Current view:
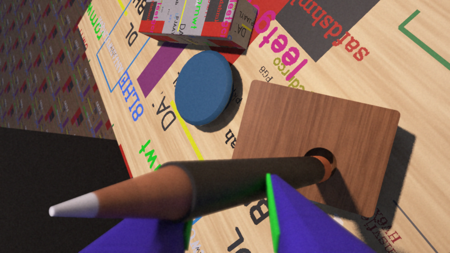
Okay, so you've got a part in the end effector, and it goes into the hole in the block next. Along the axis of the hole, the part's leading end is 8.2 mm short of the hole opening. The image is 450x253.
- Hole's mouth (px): (319, 164)
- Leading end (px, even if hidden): (318, 168)
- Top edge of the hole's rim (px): (319, 147)
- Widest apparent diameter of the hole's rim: 35 px
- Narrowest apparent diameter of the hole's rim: 33 px
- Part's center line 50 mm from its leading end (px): (285, 174)
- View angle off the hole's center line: 6 deg
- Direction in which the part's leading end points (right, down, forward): [0.55, 0.07, 0.83]
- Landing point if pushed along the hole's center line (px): (318, 167)
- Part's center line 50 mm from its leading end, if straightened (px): (325, 181)
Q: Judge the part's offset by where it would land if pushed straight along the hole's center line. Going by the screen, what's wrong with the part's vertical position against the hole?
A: It's low
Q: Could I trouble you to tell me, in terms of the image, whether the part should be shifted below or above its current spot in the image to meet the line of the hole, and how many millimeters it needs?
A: Above, 2.0 mm
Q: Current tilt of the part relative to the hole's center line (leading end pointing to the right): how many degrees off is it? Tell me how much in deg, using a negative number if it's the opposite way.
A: 19
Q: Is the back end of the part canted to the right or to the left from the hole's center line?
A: Left
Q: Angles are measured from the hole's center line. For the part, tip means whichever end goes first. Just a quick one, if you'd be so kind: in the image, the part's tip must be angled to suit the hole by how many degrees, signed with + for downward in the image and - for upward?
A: -2°
